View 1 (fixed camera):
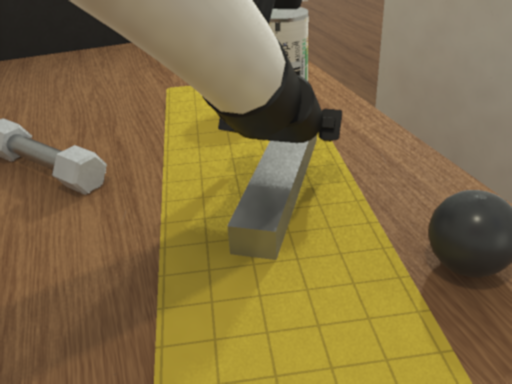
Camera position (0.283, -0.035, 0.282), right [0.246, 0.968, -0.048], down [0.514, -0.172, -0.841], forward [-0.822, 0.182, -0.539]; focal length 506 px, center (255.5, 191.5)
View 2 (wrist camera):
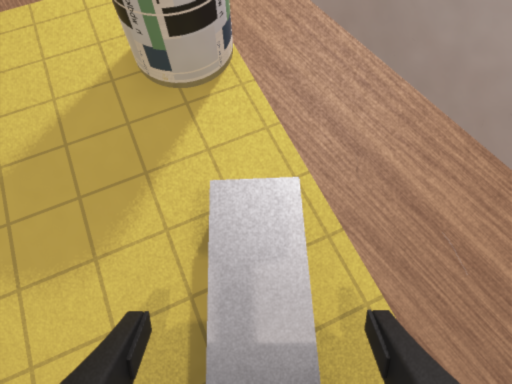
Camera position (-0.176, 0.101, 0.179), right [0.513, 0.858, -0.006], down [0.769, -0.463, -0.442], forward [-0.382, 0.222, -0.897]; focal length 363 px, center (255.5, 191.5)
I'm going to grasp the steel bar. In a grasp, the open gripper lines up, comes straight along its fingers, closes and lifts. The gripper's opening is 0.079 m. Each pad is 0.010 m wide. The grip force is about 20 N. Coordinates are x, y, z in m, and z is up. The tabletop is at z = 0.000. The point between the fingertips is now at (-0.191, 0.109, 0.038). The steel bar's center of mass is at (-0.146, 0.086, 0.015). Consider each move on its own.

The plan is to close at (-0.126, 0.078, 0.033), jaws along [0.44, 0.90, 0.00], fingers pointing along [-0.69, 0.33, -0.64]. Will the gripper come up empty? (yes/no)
yes

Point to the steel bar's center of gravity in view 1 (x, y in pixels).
(280, 175)

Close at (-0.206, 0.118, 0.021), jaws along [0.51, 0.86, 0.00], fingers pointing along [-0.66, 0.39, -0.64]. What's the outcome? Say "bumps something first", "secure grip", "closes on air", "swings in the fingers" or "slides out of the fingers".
swings in the fingers
